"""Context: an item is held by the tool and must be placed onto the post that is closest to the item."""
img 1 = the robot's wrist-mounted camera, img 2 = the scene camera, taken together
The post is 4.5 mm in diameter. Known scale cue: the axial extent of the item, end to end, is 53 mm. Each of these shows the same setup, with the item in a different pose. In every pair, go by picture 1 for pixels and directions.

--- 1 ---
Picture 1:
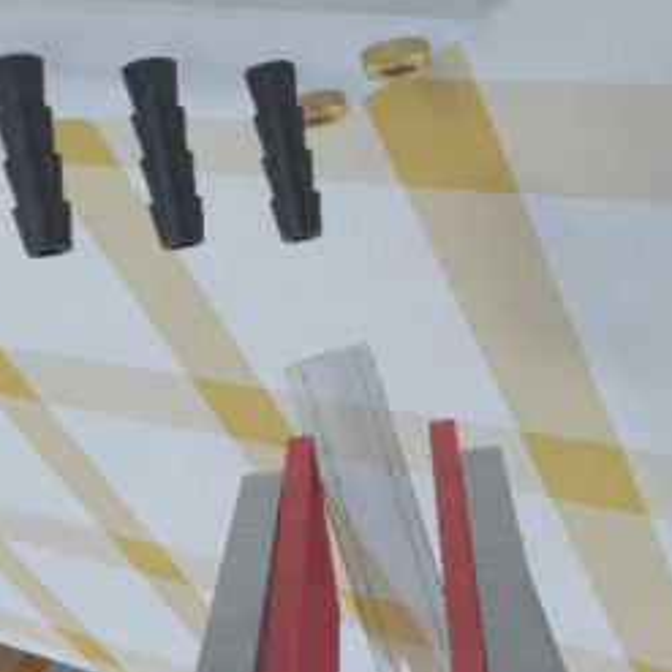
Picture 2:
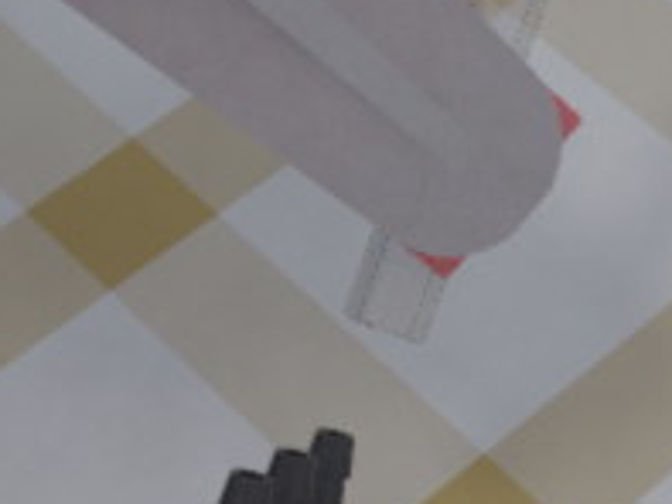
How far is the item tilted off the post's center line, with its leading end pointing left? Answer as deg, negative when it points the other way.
6

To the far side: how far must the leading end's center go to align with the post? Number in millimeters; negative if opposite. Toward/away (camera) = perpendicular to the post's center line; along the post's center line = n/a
-2.0

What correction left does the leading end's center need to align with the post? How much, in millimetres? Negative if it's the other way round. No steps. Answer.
0.1
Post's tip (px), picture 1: x=302, y=238
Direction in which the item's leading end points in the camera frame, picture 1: [-0.28, -0.95, -0.15]

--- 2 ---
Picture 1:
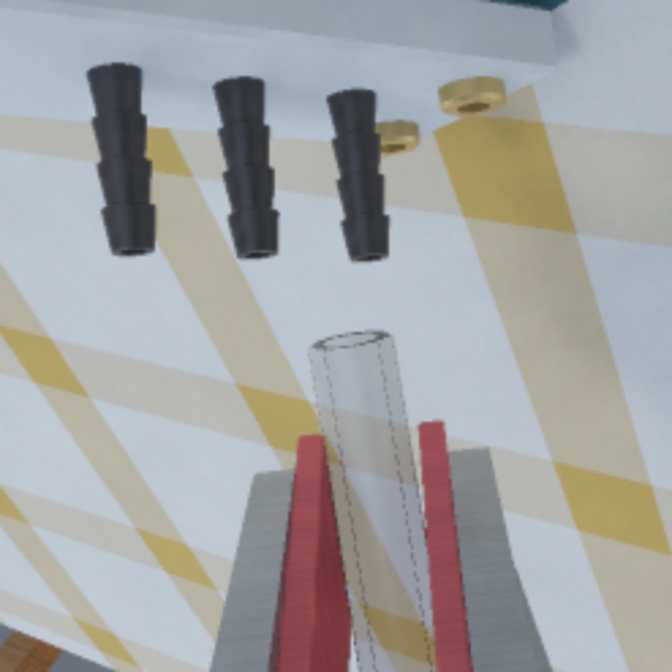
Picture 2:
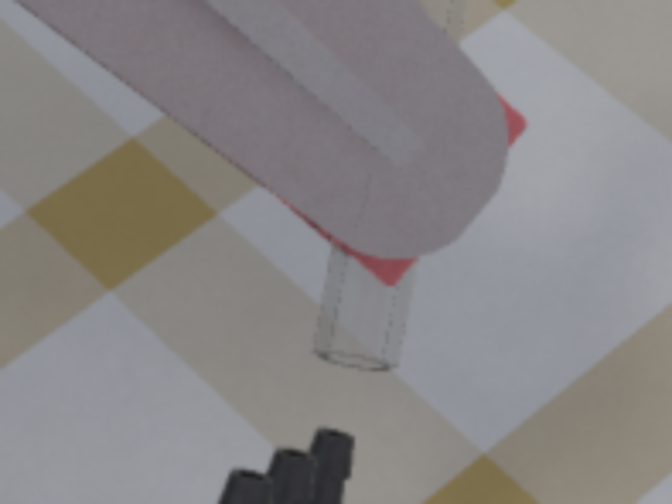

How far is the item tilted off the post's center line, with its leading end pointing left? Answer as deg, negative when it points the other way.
3

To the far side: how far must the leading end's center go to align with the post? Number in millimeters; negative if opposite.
0.8

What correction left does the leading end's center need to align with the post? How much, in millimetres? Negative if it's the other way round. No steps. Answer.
-2.5
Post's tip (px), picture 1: x=369, y=258
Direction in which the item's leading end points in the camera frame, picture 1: [-0.16, -0.98, 0.07]

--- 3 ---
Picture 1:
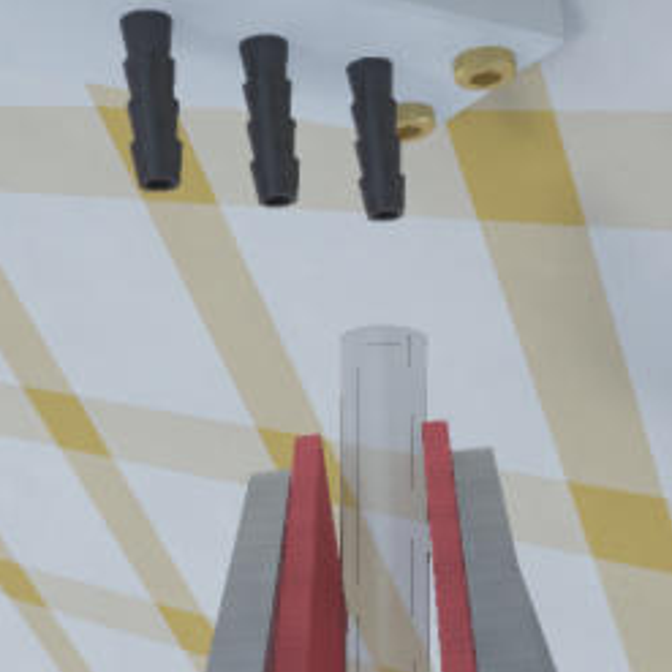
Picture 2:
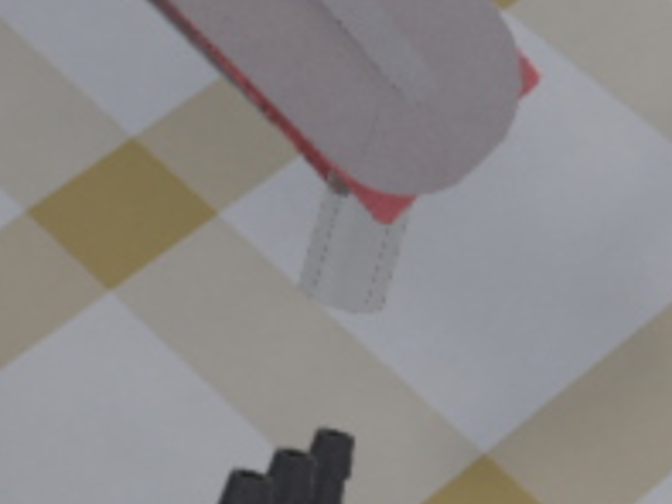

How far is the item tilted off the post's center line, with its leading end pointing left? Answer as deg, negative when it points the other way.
-5

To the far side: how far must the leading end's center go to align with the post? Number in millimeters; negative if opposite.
3.1

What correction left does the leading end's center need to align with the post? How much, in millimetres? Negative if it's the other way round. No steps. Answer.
-1.4
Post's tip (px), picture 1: x=385, y=215
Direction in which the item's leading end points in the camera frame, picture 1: [-0.01, -0.99, 0.15]

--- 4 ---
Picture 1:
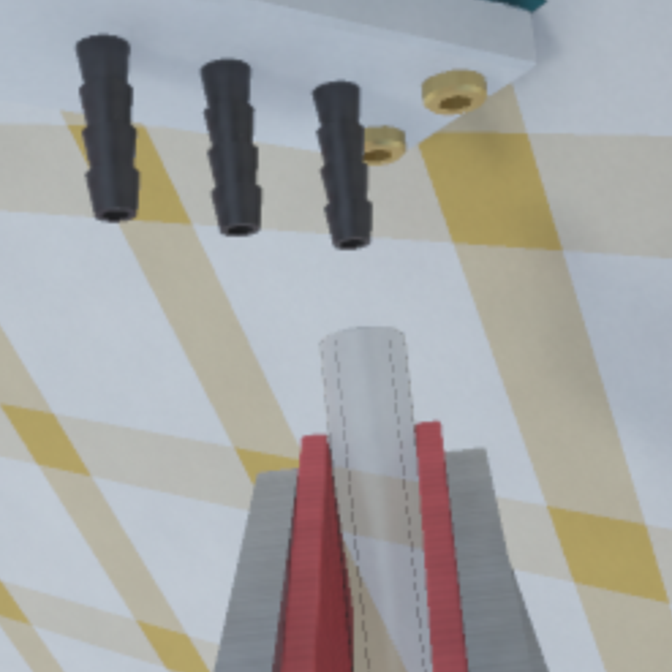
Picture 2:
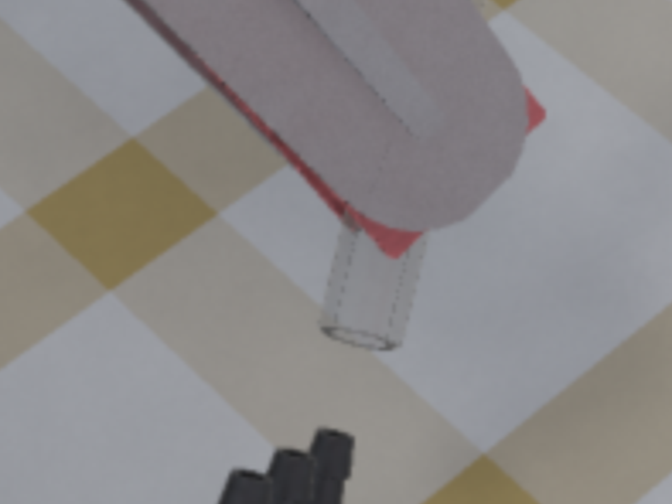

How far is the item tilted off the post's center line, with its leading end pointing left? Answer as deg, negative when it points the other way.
0

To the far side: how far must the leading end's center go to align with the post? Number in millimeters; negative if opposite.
0.0

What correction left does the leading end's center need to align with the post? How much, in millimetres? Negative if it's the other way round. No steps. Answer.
0.0
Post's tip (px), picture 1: x=352, y=243
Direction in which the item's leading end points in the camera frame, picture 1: [-0.11, -0.98, 0.16]
